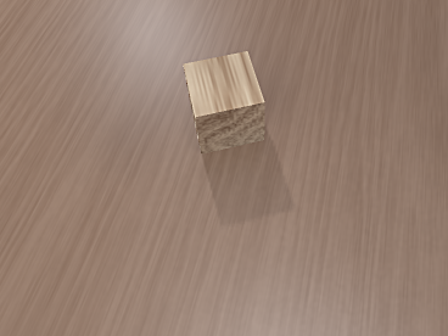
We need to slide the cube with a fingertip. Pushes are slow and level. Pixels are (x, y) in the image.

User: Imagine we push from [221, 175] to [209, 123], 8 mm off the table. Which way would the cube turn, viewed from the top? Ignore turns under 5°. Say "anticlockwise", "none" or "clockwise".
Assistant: clockwise
